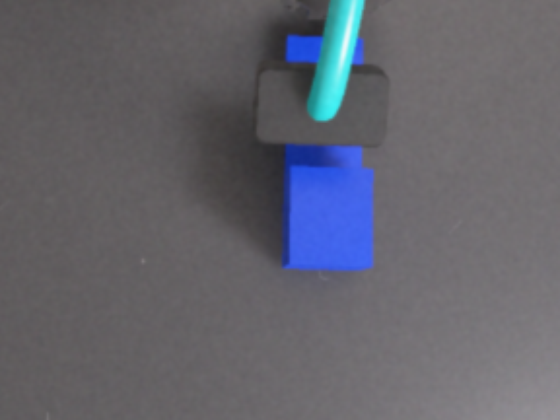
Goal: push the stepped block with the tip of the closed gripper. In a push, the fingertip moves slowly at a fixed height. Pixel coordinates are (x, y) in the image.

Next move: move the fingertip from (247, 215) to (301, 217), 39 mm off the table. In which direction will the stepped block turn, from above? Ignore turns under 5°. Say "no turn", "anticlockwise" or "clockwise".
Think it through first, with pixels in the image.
In the image, it goes mostly right.
The center of mass is at (325, 187). Projected to the push's height, it's at (328, 183).
The push's line passes below the center of mass.
Pushing right, below the center of mass, turns it counterclockwise.
Answer: anticlockwise
